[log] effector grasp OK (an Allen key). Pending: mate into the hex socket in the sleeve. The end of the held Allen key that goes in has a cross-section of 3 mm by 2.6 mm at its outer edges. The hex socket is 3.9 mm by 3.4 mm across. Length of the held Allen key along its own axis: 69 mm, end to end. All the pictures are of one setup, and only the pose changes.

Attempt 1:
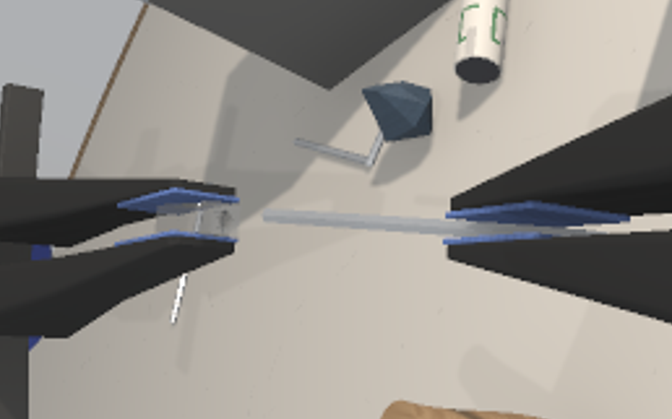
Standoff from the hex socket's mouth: 18.7 mm

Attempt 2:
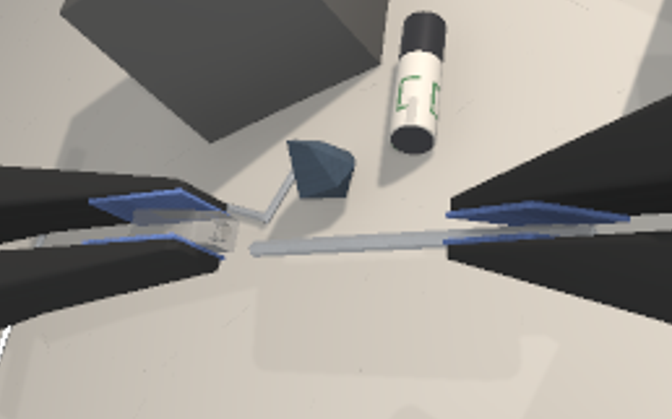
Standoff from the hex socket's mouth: 9.0 mm

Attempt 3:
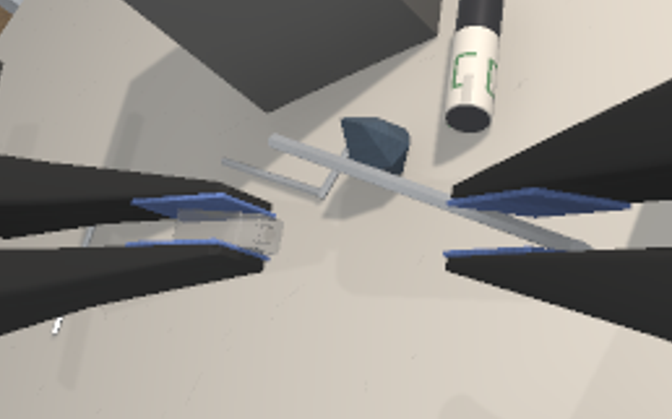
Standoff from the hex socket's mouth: 1.7 mm

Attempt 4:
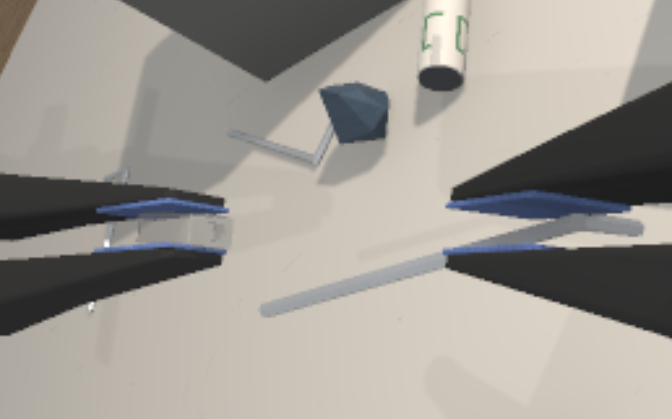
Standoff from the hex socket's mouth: 17.9 mm
